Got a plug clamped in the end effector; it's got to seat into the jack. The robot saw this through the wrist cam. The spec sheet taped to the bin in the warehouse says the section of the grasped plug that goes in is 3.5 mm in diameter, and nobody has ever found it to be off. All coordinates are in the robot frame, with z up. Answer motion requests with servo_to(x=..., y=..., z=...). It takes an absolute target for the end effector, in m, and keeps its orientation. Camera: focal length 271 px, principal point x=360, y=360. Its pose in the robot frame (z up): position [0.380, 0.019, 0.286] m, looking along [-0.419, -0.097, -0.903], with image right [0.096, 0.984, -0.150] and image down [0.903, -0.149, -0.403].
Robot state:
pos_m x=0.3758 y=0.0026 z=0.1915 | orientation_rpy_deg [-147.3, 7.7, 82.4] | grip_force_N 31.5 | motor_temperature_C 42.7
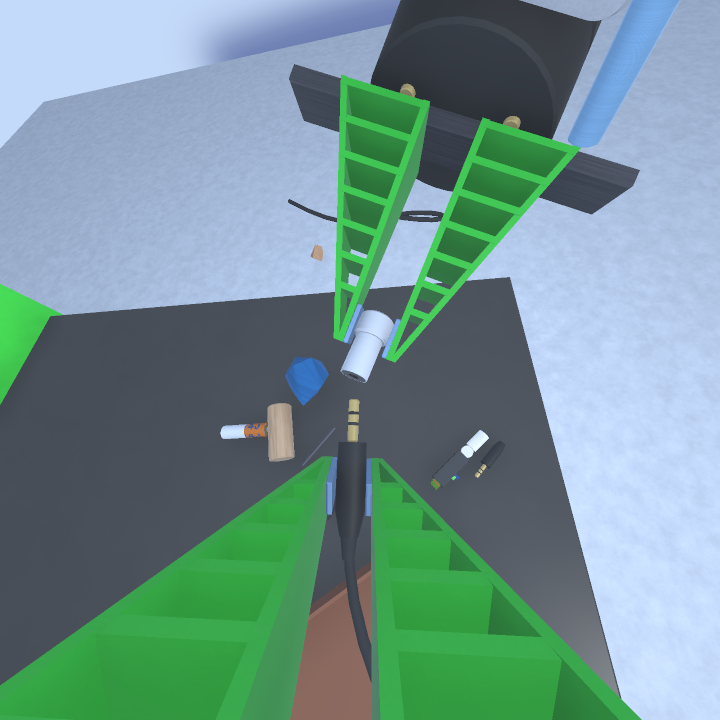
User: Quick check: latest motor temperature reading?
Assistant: 42.7 C
